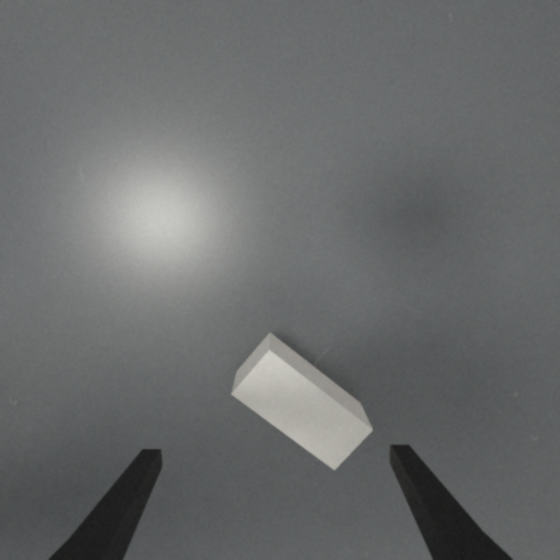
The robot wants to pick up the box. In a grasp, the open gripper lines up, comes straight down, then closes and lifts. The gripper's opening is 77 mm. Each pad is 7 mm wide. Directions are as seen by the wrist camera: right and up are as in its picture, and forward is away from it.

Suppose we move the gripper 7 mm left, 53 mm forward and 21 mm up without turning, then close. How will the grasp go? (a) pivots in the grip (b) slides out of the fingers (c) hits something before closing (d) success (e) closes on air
b

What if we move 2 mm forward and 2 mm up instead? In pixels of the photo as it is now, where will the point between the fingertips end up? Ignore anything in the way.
[276, 444]

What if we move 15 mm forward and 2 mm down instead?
[276, 441]
